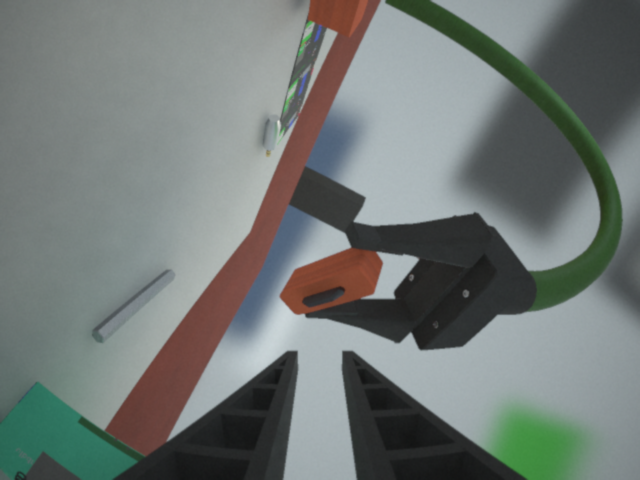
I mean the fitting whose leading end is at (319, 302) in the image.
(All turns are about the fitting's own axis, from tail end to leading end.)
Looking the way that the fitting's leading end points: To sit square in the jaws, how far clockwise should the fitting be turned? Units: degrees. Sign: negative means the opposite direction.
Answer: 30

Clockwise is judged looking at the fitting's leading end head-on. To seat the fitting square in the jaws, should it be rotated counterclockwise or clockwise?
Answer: counterclockwise

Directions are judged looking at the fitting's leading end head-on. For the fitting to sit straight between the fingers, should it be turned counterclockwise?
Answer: yes
